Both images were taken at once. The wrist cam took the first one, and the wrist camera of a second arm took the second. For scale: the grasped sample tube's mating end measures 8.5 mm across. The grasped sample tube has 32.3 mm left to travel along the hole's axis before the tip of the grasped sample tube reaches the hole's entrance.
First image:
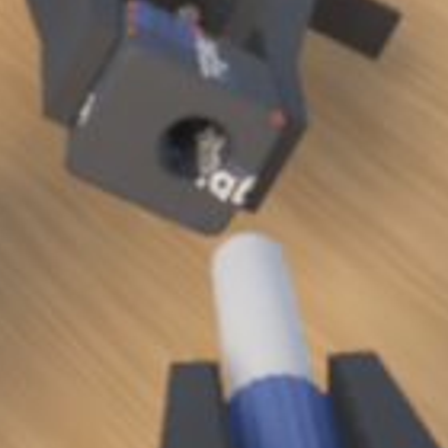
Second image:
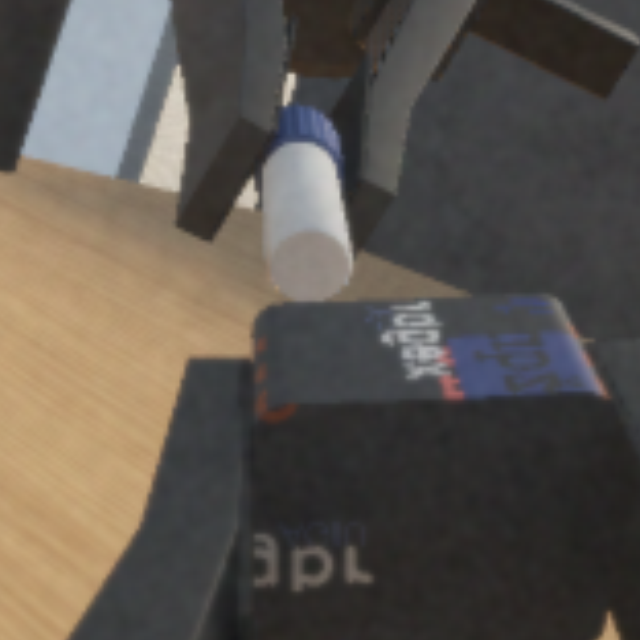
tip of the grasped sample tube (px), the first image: (247, 262)
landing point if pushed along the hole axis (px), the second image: (322, 392)
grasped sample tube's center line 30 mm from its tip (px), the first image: (274, 404)
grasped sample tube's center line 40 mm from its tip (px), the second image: (297, 159)
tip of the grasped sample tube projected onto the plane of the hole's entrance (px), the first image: (228, 152)
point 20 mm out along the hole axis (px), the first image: (203, 215)
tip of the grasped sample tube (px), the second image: (309, 266)
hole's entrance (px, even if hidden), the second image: (373, 411)
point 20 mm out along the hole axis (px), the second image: (359, 326)
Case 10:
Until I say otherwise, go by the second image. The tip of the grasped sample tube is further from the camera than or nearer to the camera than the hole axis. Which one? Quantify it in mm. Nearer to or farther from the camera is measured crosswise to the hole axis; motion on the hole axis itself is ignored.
nearer, 2.3 mm
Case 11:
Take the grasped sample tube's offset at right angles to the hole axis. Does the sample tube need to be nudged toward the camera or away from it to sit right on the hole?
Away from it
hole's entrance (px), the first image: (195, 151)
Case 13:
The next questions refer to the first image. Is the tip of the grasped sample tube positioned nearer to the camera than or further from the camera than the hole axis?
further
